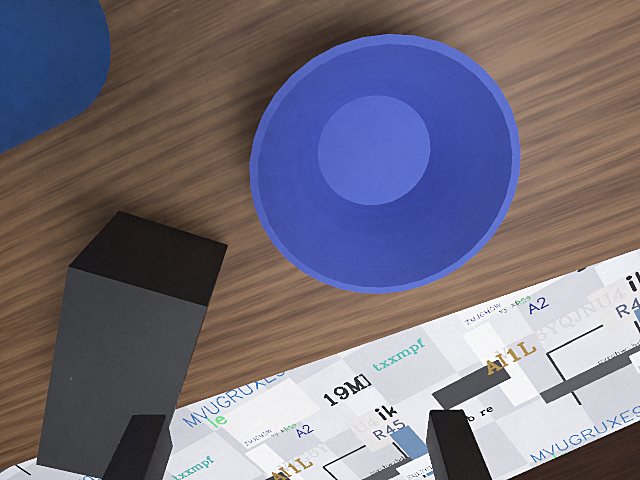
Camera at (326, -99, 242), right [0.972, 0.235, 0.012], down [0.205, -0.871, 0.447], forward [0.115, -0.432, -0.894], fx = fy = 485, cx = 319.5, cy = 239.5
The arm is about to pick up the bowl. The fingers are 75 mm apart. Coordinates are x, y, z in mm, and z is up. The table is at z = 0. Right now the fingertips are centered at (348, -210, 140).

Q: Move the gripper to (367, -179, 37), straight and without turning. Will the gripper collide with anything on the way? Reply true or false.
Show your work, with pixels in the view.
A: Path of the gripper's tip: (298, 429) to (359, 209)
Height above the table: 140 mm to 37 mm
After 103 mm, a finger hits the bowl at (273, 232).
Answer: true

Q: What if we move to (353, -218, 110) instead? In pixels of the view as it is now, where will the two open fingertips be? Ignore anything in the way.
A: (205, 381) and (416, 378)

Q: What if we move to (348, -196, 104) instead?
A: (201, 318) and (418, 315)
